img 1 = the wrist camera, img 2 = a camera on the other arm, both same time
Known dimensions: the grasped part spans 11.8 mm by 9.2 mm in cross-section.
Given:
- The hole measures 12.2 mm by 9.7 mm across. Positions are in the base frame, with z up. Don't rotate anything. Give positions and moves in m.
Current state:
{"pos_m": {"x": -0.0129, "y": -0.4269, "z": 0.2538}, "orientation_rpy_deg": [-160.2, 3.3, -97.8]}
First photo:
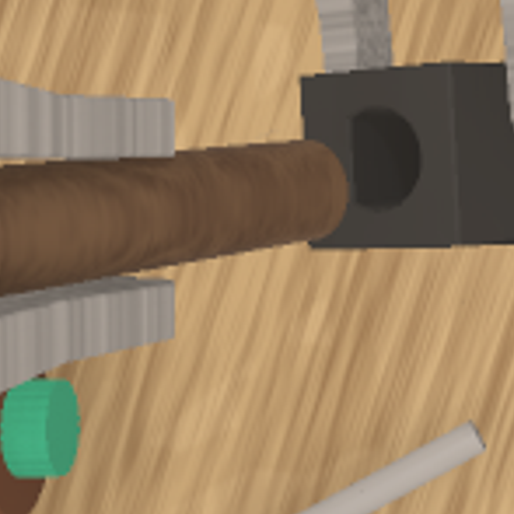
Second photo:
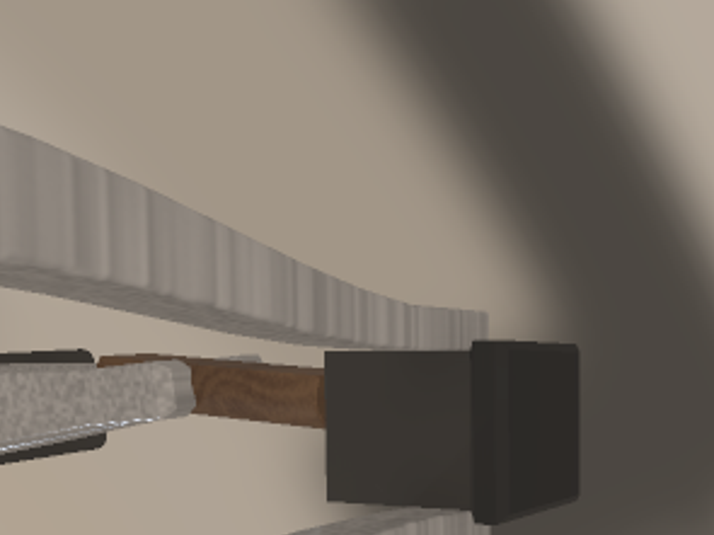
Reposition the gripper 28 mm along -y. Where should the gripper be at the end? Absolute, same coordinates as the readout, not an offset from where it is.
{"x": -0.0129, "y": -0.4549, "z": 0.2538}
